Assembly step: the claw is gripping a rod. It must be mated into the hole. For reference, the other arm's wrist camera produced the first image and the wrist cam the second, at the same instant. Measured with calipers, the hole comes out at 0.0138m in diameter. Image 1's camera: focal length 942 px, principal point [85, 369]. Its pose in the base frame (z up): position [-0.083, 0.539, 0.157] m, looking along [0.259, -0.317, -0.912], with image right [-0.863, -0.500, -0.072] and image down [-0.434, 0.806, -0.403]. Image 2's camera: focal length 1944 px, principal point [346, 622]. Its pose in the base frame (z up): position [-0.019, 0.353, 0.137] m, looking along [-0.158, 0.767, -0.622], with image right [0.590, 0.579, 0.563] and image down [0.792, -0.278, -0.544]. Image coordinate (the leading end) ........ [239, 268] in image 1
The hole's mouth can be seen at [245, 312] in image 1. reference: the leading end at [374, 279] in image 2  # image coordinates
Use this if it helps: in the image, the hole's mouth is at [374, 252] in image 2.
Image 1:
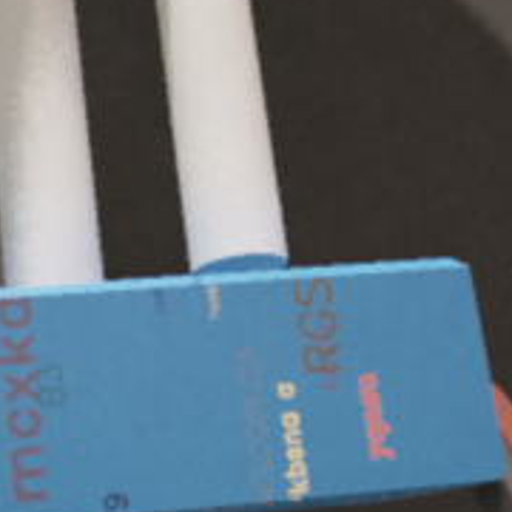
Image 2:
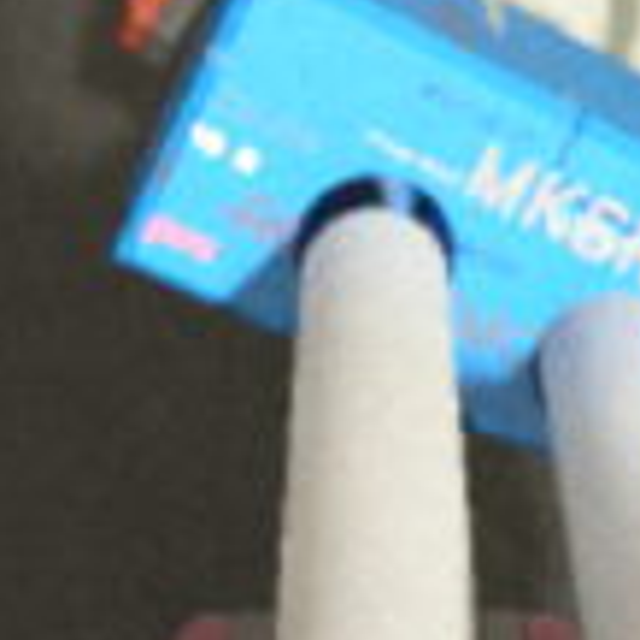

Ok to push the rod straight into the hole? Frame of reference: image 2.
Yes. It's lined up and straight, so slide it straight in.
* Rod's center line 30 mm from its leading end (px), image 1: [208, 47]
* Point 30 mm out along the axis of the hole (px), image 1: [214, 86]
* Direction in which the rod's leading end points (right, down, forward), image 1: [0.10, 0.97, -0.20]
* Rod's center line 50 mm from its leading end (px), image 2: [375, 621]
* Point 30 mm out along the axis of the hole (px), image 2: [375, 420]
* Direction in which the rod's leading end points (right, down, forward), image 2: [0.01, -0.55, 0.84]
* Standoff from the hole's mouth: 5.6 mm
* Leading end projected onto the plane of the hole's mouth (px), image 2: [374, 252]
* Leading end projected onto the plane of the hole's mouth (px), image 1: [245, 312]
